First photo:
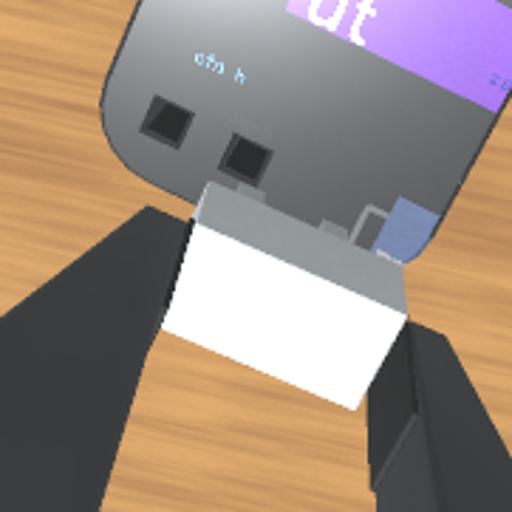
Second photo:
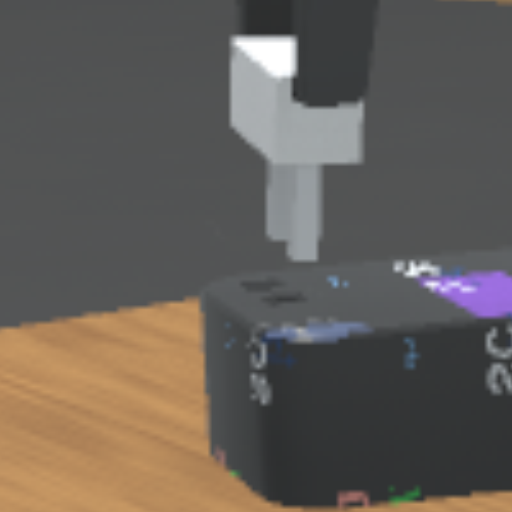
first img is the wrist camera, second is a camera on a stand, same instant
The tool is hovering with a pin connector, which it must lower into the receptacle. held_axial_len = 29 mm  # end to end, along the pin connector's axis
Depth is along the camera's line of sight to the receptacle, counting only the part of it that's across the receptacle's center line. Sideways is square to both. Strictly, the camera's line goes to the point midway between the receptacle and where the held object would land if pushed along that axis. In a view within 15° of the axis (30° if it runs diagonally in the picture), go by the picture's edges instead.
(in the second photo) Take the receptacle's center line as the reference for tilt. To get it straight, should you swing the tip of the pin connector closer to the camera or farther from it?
closer
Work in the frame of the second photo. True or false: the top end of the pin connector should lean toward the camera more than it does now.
False
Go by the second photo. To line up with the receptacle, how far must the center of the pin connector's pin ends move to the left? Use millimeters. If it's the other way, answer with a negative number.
3
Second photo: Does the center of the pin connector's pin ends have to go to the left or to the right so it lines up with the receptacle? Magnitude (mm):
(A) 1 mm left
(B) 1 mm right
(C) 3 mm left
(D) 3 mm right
C
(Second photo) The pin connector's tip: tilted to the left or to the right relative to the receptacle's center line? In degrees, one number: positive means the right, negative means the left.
-5
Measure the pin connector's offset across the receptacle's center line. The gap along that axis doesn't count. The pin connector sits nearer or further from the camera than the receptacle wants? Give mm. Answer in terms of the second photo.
Nearer, 14 mm.
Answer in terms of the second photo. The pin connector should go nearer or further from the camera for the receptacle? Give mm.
Further, 14 mm.
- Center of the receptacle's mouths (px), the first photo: (206, 141)
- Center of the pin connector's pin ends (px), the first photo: (288, 217)
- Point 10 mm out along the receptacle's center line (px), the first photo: (189, 166)
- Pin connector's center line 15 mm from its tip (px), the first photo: (283, 265)
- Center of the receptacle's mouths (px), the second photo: (273, 291)
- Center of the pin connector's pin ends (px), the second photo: (291, 247)
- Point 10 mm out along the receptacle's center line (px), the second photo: (269, 226)
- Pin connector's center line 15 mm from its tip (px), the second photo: (294, 148)
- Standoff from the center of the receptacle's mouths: 9 mm
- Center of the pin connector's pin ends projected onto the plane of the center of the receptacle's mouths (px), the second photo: (295, 309)
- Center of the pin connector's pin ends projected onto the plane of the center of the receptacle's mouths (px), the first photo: (299, 191)
